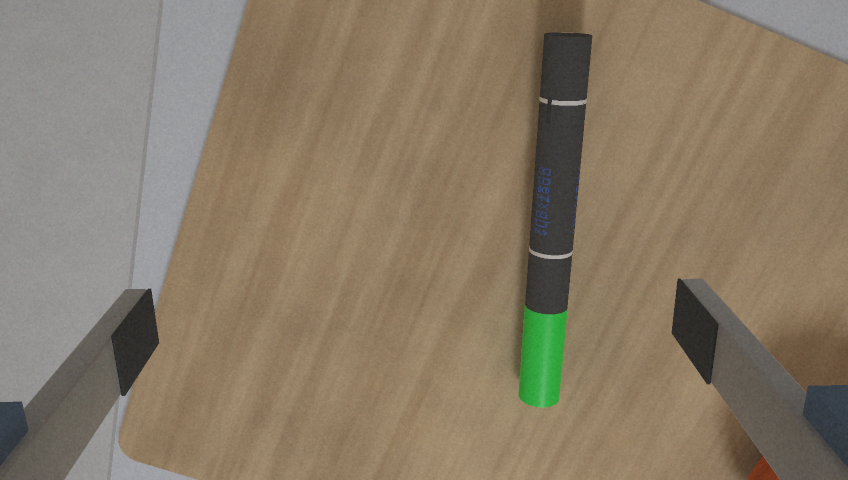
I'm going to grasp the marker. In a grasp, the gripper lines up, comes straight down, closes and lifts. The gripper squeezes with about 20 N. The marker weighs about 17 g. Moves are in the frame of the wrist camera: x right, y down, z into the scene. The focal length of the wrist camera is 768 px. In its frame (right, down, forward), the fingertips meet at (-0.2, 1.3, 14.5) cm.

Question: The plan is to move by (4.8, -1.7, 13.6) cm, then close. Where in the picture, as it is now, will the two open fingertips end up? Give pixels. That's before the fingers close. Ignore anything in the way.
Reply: (416, 232) and (683, 228)

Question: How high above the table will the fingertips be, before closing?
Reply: 0.8 cm

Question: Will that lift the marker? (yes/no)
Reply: yes

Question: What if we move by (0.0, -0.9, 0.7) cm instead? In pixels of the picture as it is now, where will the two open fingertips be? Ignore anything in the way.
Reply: (167, 268) and (663, 259)

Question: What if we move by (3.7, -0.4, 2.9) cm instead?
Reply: (365, 284) and (797, 276)

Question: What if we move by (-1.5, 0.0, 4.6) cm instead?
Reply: (159, 297) and (553, 290)

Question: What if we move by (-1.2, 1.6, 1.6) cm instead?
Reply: (124, 383) and (593, 374)

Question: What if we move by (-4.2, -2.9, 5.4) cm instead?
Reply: (65, 184) and (443, 178)
